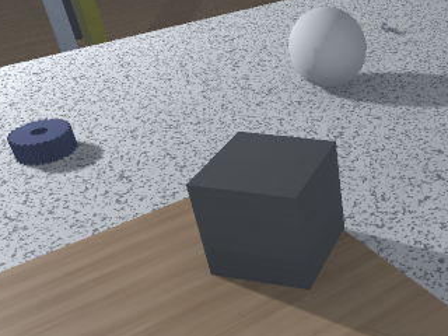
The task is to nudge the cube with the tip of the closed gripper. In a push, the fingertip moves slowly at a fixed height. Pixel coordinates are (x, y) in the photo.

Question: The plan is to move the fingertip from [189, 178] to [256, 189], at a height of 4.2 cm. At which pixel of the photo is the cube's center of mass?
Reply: [273, 208]

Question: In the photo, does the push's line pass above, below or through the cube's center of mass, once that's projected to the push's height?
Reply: Through it

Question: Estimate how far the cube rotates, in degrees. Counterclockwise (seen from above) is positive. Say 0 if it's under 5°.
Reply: 0
